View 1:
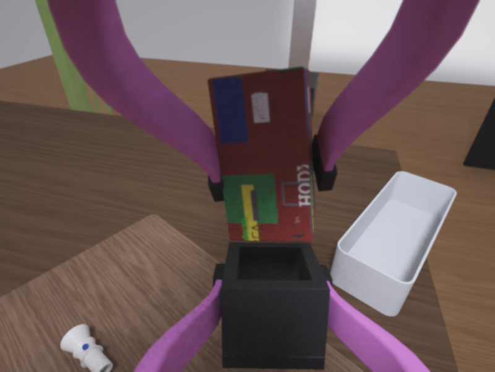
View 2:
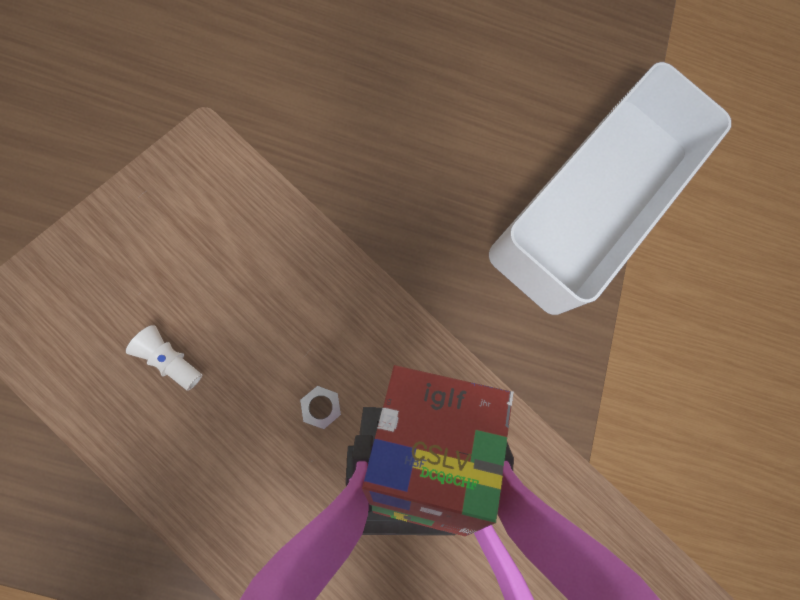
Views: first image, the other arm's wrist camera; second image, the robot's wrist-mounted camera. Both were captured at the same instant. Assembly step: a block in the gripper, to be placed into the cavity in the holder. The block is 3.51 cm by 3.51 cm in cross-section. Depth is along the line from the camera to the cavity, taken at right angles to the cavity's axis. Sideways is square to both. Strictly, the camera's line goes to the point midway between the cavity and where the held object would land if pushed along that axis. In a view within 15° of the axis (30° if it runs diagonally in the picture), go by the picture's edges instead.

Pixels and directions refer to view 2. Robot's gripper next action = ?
Swing the block's back end 3° right and 7° to the far side, pivoting on its tip. Turn it 14° counterclockwise, as seen from its back end. Move the block 7.4 mm left and 10.1 mm to the far side. Then guide it straight in.
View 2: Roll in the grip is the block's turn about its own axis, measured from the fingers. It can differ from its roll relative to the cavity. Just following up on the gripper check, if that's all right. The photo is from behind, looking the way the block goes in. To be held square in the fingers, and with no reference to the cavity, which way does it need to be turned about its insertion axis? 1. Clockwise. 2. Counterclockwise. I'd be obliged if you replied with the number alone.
2
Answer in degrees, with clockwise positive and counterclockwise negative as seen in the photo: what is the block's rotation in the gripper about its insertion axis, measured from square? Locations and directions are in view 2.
+14°
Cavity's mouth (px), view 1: (272, 261)
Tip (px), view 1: (276, 223)
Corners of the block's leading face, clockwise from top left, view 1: (250, 209), (314, 209), (310, 242), (231, 240)
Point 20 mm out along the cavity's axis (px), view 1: (272, 226)
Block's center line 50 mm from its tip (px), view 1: (266, 116)
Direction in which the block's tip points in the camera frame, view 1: [0.11, 0.95, 0.30]
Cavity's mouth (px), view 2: (416, 461)
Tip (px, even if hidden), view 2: (428, 476)
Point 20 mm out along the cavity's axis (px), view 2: (423, 448)
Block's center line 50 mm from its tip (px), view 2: (437, 450)
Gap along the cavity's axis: 26.1 mm
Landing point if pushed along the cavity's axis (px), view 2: (418, 490)
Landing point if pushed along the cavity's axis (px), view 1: (274, 274)
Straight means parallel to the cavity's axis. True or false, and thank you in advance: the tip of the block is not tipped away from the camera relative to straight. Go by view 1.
False
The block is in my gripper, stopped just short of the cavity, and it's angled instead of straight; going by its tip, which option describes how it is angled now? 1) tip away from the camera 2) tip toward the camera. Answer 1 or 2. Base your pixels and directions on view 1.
1
